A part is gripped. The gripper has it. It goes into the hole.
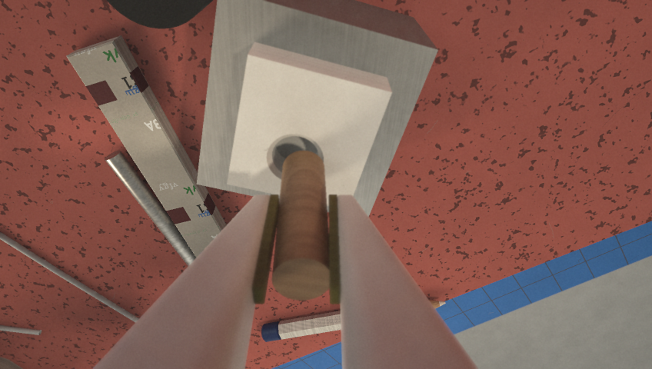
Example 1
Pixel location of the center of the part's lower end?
(303, 168)
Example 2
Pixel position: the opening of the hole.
(295, 159)
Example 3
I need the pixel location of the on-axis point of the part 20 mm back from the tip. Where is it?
(303, 210)
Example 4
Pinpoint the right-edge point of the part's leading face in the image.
(324, 170)
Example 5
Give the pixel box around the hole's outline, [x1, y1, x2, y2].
[271, 138, 318, 179]
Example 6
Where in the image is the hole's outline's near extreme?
(297, 138)
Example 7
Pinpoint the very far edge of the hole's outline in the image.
(293, 179)
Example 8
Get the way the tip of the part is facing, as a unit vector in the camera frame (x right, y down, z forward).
[-0.04, -0.55, 0.83]
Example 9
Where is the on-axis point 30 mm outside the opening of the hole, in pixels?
(287, 225)
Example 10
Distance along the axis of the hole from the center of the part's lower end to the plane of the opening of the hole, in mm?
0.4 mm
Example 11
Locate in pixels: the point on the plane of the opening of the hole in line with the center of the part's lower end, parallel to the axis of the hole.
(303, 168)
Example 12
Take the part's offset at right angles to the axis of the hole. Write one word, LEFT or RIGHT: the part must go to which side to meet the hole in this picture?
LEFT
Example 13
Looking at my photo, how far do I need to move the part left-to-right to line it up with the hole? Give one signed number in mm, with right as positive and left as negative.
-2.7 mm
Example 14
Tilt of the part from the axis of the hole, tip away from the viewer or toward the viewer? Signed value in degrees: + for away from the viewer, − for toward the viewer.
1
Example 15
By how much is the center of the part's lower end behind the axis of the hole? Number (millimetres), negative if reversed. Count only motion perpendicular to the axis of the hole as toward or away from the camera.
2.7
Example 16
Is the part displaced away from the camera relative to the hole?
Yes
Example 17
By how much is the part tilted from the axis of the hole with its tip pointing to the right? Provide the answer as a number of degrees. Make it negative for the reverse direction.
-2
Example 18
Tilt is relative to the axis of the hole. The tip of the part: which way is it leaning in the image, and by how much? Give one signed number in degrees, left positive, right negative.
2°
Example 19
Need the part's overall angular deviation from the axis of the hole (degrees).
2
